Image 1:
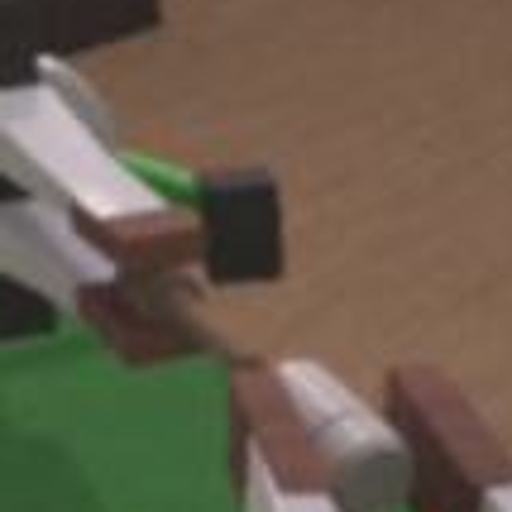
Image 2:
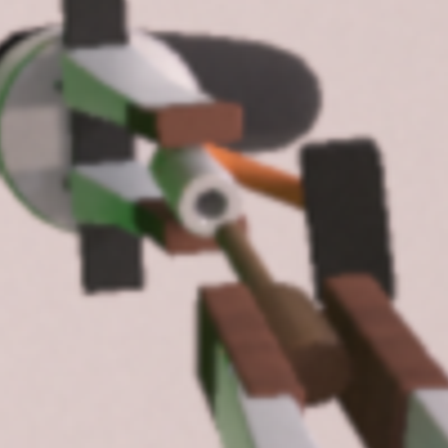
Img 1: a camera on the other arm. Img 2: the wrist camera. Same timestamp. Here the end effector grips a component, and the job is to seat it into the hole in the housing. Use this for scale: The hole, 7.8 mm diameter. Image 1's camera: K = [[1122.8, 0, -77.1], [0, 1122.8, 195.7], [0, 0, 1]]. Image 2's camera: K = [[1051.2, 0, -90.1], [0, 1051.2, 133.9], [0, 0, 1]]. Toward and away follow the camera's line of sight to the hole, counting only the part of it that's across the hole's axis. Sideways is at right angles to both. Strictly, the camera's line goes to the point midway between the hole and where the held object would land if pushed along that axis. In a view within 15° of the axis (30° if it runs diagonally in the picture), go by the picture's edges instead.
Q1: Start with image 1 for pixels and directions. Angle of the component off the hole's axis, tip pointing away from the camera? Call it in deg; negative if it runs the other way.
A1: -3.5

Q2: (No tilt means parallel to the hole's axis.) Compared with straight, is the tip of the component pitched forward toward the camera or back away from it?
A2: The tip is pitched forward toward the camera.

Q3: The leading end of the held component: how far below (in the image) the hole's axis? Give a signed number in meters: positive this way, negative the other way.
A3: 0.0011
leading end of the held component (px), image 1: (253, 369)
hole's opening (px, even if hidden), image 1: (290, 397)
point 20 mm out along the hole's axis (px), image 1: (239, 347)
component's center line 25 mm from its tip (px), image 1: (197, 321)
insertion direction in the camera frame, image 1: [0.19, 0.32, -0.93]
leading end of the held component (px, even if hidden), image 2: (227, 232)
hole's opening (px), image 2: (210, 205)
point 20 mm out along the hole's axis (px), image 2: (240, 242)
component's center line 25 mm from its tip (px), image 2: (258, 285)
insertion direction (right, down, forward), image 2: [-0.04, -0.33, 0.94]
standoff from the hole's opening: 0.0114 m
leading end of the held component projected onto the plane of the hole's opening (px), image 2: (210, 211)
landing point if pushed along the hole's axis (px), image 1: (282, 398)
